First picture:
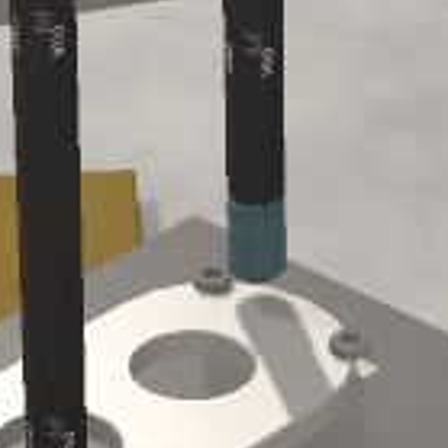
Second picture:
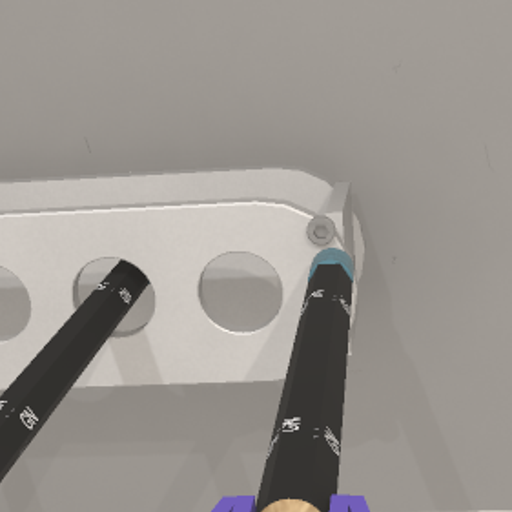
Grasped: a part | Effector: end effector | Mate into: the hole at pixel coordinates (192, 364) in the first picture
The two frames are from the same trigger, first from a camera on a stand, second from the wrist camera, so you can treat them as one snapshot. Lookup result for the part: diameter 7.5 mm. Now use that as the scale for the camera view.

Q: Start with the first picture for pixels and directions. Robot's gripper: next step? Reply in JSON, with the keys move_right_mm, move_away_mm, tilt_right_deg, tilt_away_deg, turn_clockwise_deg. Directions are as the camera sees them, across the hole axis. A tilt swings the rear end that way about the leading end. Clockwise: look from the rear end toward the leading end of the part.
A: {"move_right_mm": -8.0, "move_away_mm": -16.2, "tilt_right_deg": 1, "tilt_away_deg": -4, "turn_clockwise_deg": 0}
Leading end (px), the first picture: [257, 273]
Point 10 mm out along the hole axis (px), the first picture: [192, 295]
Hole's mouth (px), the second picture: [240, 293]
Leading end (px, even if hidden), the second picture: [332, 267]
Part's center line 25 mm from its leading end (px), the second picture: [326, 304]
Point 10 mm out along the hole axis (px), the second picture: [231, 311]
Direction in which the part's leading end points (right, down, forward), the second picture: [0.06, -0.28, 0.96]
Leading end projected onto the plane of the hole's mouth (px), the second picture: [333, 262]
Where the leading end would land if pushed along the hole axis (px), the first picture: [256, 294]
